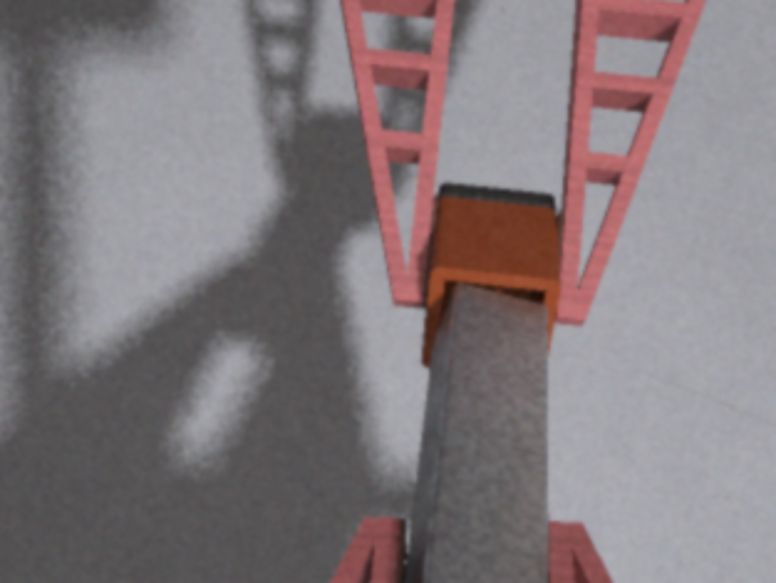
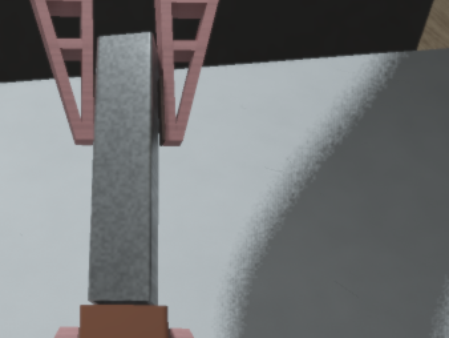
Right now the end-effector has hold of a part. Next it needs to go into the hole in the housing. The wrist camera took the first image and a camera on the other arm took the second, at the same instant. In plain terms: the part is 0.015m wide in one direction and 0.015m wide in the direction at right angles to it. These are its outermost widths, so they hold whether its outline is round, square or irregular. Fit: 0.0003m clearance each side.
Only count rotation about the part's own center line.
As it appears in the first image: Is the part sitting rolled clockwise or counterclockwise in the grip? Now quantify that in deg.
Clockwise, 16°
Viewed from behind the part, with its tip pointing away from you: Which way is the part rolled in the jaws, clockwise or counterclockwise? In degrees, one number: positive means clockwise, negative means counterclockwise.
+16
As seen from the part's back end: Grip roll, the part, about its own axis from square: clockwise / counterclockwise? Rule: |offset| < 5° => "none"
Clockwise
